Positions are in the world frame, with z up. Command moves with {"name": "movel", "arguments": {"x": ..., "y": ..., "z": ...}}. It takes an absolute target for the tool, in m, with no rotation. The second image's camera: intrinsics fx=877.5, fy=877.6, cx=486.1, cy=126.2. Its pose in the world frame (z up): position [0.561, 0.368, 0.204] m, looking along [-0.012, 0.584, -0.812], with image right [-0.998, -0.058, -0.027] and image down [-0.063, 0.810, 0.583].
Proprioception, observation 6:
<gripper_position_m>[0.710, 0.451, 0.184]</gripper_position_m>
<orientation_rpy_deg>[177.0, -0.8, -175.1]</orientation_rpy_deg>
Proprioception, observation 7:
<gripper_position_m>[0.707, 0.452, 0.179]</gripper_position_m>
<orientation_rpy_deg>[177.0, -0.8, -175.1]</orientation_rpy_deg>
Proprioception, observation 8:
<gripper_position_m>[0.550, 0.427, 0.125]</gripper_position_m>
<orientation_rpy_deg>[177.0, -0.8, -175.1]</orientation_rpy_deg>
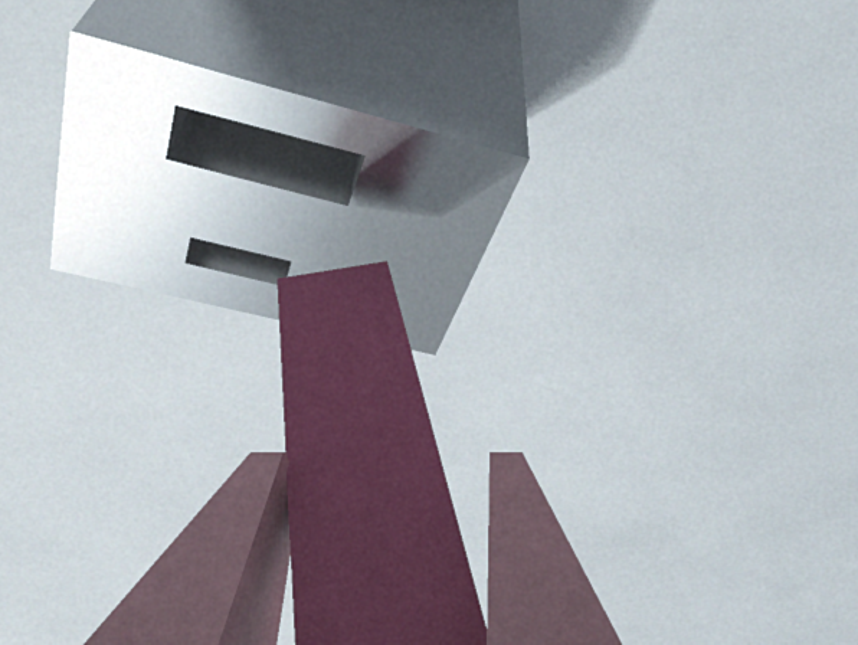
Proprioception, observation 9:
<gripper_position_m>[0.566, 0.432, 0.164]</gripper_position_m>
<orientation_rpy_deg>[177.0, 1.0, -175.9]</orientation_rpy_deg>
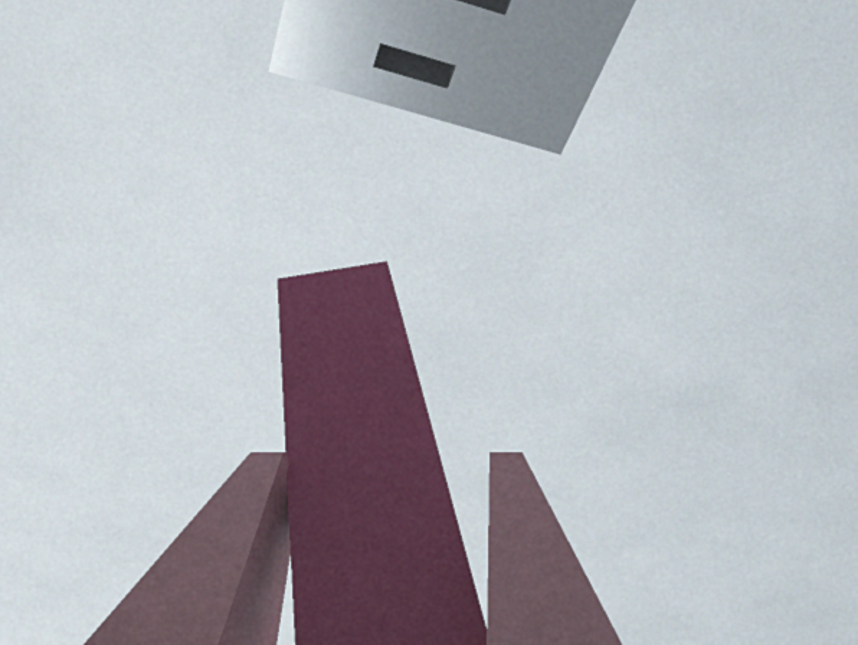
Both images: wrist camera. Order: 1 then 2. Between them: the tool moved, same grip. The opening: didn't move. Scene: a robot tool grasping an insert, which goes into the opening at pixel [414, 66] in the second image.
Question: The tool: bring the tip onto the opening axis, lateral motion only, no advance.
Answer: {"name": "movel", "arguments": {"x": 0.562, "y": 0.433, "z": 0.164}}
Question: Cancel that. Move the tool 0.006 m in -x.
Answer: {"name": "movel", "arguments": {"x": 0.560, "y": 0.432, "z": 0.164}}
